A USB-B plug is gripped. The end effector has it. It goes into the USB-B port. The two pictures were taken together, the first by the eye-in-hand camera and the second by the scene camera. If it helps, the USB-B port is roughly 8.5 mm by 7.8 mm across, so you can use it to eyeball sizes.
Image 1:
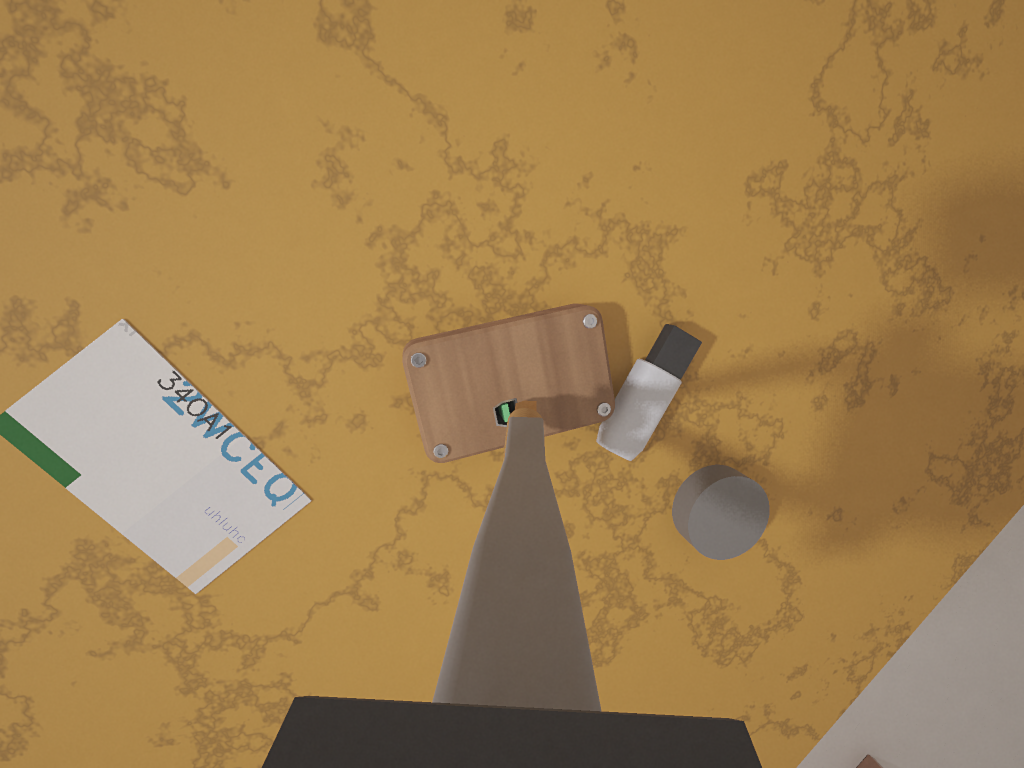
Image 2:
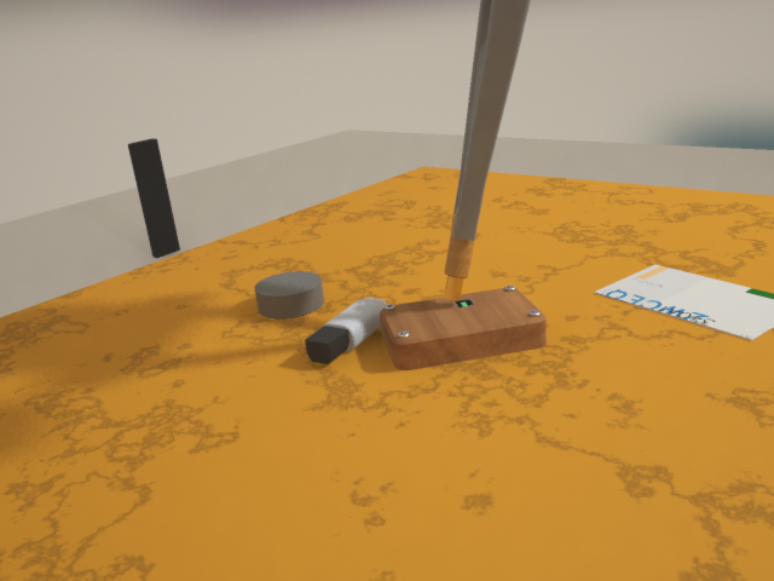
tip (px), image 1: [525, 410]
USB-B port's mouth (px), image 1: [506, 413]
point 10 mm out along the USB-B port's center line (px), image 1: [512, 421]
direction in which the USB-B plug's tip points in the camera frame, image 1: [0.04, -0.36, 0.93]
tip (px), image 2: [451, 299]
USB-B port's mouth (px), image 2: [464, 303]
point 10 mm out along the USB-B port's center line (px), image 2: [463, 284]
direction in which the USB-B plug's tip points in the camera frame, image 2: [-0.15, 0.96, 0.23]
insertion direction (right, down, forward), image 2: [0.09, 0.93, 0.37]
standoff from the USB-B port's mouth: 3.4 mm
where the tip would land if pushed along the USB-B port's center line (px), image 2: [452, 305]
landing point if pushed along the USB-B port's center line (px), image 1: [523, 408]
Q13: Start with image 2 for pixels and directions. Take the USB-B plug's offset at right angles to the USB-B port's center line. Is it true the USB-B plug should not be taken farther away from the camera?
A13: No
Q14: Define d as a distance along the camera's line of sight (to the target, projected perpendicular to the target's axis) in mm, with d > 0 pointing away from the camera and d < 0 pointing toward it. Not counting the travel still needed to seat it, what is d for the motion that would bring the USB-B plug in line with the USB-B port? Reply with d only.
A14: 2.0
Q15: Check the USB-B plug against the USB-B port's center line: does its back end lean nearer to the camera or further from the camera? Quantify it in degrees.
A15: 9° further
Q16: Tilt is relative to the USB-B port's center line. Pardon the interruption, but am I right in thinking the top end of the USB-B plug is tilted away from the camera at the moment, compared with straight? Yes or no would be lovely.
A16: Yes
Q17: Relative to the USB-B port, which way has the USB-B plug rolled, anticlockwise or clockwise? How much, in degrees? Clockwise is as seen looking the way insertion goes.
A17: 12° clockwise
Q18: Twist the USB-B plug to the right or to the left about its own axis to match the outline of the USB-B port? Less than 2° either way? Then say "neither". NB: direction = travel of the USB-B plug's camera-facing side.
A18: right
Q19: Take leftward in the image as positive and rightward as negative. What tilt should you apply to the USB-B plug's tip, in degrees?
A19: -13°
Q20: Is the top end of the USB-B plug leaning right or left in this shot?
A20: Right.
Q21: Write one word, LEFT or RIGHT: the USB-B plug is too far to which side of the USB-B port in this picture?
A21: LEFT
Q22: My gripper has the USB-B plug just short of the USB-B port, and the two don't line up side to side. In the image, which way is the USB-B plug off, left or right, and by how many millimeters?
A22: Left, 6.0 mm
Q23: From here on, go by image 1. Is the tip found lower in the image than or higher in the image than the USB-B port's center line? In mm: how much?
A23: 1.6 mm higher
